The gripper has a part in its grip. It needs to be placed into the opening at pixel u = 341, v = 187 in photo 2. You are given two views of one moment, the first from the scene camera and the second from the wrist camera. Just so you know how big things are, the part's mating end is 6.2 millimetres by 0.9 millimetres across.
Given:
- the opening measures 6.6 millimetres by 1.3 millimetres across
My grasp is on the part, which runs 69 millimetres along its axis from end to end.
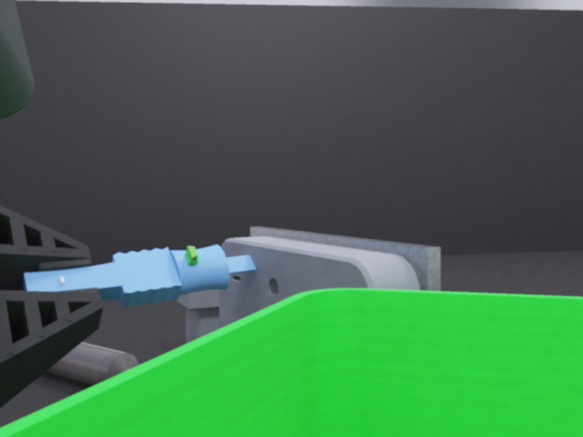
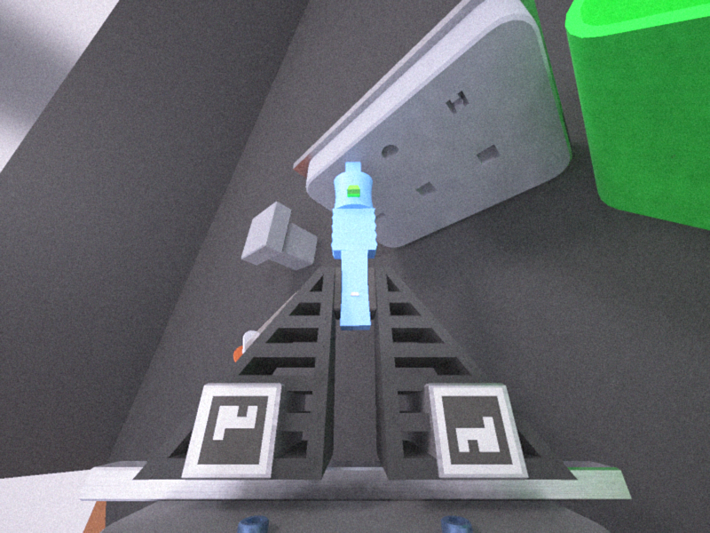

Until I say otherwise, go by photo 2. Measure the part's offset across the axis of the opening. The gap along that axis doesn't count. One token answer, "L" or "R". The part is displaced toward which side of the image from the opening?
R
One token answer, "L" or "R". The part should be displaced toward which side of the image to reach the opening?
L
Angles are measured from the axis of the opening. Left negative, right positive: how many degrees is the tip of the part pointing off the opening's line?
-2°
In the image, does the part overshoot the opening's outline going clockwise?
Yes.
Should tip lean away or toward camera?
away
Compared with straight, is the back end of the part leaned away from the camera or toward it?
Away from the camera
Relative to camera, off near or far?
Near
